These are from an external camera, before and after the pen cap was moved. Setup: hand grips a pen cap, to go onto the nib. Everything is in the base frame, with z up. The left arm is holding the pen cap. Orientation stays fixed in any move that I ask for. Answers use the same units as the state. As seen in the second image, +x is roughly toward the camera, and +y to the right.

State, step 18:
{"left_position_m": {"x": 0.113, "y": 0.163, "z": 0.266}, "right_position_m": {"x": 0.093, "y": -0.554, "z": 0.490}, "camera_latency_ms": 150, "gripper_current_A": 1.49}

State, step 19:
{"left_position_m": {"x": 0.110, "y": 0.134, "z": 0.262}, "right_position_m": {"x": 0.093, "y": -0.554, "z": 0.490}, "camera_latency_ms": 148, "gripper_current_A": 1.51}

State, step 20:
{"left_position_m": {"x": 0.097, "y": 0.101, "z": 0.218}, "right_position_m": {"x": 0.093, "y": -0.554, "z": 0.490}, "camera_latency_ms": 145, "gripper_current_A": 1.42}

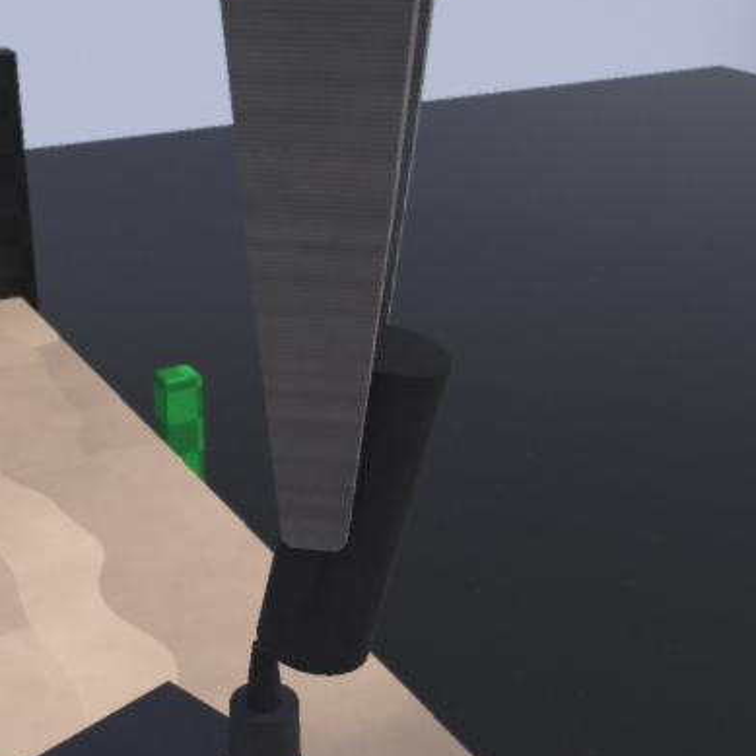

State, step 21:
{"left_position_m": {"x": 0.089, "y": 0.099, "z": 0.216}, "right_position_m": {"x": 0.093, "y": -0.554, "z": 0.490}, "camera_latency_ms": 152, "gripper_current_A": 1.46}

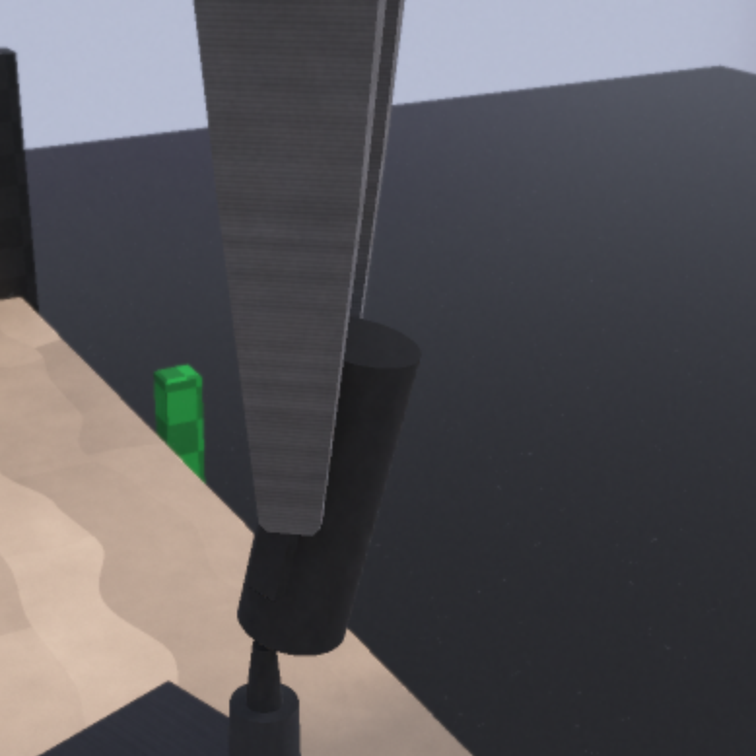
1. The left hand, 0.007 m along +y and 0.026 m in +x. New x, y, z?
{"x": 0.115, "y": 0.106, "z": 0.216}
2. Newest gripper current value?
1.46 A
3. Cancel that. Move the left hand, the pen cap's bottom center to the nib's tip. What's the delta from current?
{"x": -0.001, "y": -0.004, "z": -0.004}
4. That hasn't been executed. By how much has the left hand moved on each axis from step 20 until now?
{"x": -0.008, "y": -0.002, "z": -0.002}
